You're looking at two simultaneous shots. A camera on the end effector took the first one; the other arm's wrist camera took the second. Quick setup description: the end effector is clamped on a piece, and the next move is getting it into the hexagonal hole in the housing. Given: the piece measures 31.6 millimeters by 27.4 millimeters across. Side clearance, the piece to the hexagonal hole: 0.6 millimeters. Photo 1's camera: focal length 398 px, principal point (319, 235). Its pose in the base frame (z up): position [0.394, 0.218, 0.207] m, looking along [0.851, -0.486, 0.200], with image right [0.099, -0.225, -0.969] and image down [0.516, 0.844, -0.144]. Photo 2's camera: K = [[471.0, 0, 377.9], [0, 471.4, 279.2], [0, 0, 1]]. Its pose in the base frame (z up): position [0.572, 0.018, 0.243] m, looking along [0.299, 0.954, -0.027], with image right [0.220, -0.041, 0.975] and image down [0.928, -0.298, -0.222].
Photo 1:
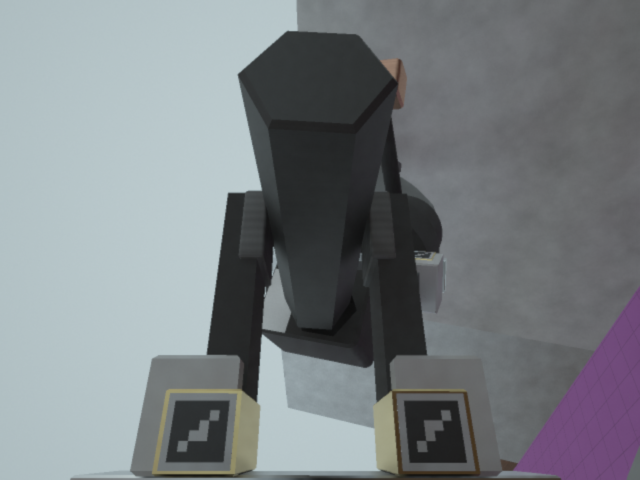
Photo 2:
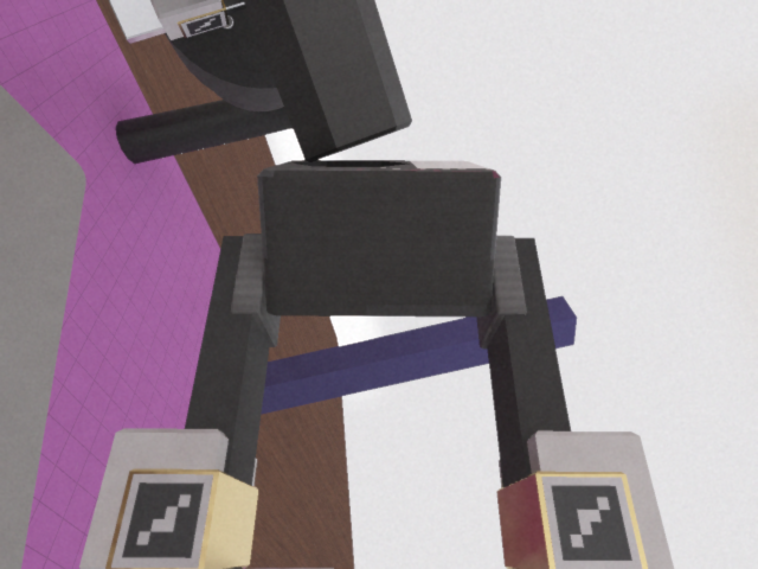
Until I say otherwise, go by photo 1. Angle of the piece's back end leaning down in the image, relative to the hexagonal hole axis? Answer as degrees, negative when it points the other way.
6
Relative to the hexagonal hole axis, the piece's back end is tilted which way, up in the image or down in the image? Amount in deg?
down, 6°
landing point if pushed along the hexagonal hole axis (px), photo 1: (320, 305)
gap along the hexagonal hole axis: 0.0050 m
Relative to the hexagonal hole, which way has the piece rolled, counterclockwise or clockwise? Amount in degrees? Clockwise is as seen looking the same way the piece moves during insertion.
counterclockwise, 11°
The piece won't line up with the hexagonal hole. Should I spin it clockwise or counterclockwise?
Spin it 11° clockwise.
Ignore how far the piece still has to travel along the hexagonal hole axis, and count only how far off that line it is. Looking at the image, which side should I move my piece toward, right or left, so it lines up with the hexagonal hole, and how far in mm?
Right, 2.5 mm
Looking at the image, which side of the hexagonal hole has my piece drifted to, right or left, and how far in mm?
Left, 2.5 mm
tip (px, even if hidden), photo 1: (317, 301)
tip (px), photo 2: (360, 144)
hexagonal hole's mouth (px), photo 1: (325, 305)
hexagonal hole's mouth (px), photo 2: (351, 163)
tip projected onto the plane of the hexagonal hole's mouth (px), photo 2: (360, 163)
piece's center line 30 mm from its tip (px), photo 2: (320, 29)
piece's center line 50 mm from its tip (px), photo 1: (317, 257)
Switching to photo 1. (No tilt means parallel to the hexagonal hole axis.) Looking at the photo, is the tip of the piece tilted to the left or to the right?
To the left.
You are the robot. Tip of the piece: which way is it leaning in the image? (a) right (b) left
b
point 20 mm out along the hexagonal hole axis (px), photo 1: (311, 288)
